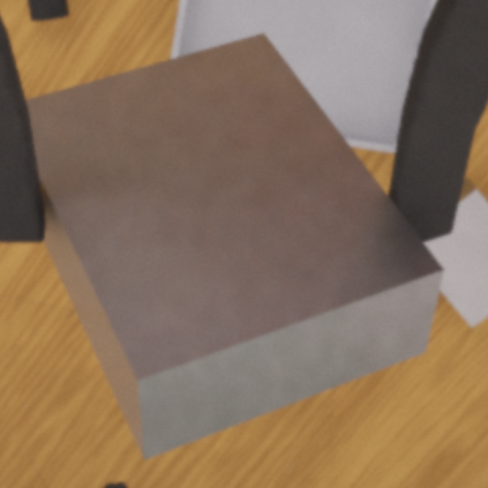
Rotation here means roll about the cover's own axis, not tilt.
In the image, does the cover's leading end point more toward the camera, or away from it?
Away

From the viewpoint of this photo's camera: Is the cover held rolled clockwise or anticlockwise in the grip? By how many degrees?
Anticlockwise, 24°
